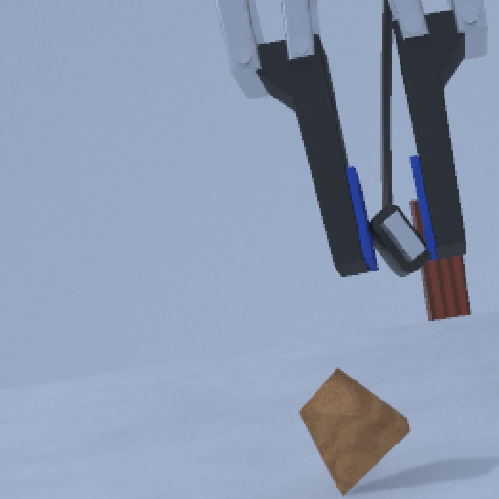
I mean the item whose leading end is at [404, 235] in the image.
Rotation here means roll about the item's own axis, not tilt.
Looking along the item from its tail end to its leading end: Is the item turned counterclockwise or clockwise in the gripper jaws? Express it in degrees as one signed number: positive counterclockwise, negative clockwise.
-27
